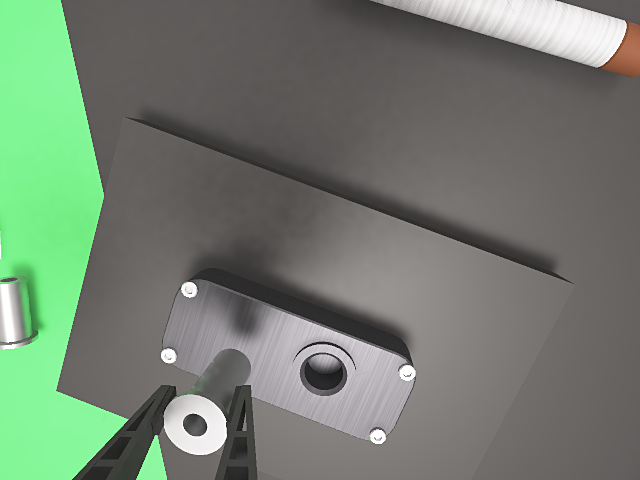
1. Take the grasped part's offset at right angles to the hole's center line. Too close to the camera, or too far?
Too close.

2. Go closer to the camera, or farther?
Farther.

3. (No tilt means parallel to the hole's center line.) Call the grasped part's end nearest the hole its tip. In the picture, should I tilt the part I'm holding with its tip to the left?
Yes

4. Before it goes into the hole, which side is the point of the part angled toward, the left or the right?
It's angled toward the right.

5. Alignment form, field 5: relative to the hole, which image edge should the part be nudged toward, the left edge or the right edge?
Right edge

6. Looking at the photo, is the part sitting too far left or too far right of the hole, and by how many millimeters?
Too far left, 33.8 mm
